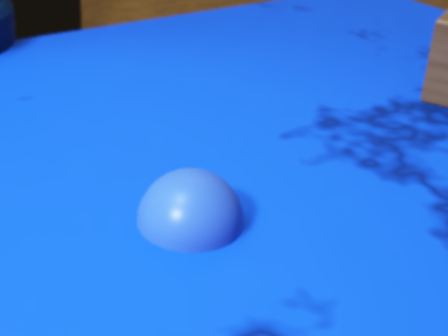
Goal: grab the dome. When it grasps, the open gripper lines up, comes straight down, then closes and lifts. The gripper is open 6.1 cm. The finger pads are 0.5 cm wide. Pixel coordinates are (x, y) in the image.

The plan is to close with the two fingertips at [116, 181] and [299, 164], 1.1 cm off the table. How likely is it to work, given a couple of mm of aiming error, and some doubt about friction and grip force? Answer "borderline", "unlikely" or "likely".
unlikely
